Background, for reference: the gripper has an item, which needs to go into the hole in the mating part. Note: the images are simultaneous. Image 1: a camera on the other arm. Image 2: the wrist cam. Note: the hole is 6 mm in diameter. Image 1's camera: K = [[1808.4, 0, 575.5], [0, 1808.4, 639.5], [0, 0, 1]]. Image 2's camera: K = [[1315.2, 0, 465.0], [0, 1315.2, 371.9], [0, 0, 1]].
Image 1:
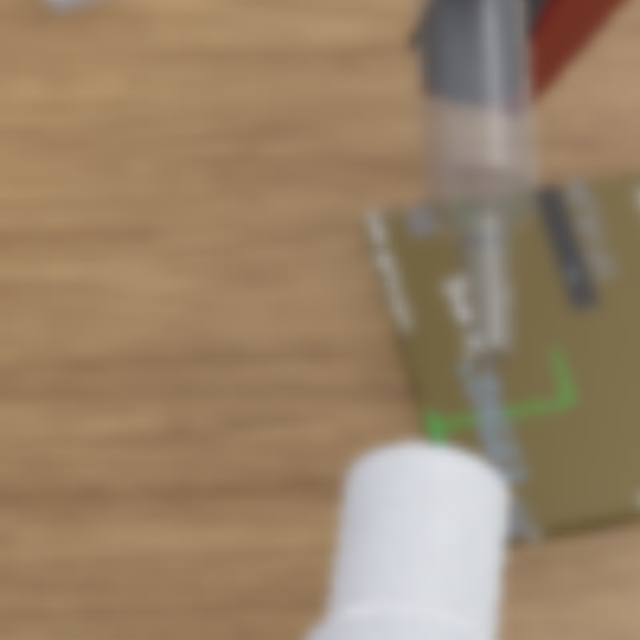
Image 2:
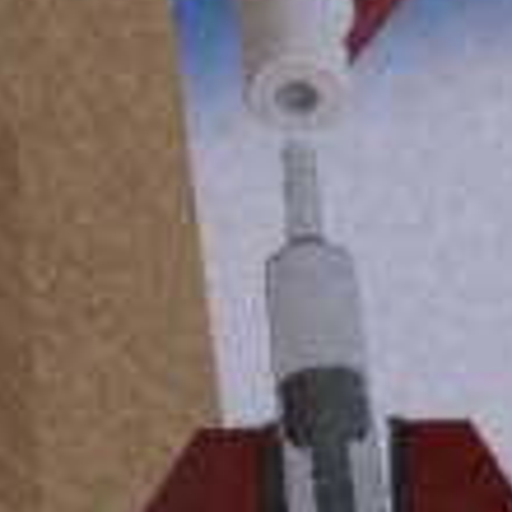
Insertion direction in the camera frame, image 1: [-0.07, 0.90, -0.43]
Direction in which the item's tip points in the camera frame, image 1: [0.07, 0.91, -0.40]
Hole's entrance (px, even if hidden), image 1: [428, 485]
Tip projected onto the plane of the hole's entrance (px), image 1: [477, 488]
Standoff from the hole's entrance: 13 mm
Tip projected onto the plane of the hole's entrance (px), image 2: [293, 73]
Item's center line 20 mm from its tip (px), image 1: [479, 175]
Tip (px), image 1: [491, 358]
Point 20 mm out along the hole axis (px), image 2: [303, 213]
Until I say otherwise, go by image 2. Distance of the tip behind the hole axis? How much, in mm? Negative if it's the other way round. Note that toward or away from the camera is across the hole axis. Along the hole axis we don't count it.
-4
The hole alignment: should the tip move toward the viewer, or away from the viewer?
Away
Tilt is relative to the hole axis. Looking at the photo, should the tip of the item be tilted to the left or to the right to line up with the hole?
To the right.
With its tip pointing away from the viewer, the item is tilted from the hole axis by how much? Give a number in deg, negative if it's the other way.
-8.0
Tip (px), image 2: [297, 149]
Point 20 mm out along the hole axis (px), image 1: [451, 294]
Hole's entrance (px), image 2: [297, 97]
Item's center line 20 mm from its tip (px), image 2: [312, 290]
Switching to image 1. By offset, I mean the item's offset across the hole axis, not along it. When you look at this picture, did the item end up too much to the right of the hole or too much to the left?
right
